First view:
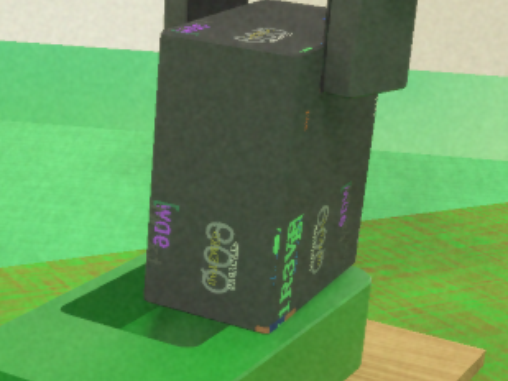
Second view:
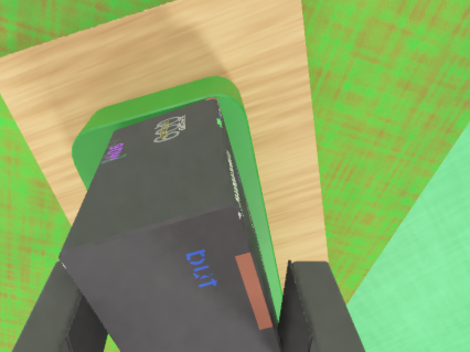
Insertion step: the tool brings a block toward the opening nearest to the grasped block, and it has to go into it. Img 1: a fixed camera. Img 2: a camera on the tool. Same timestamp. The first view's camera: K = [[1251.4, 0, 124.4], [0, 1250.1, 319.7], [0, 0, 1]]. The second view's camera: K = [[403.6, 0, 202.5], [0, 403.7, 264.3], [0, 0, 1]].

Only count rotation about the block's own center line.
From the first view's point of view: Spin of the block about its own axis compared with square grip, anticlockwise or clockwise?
anticlockwise

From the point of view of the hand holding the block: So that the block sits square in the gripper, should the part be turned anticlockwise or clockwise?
clockwise
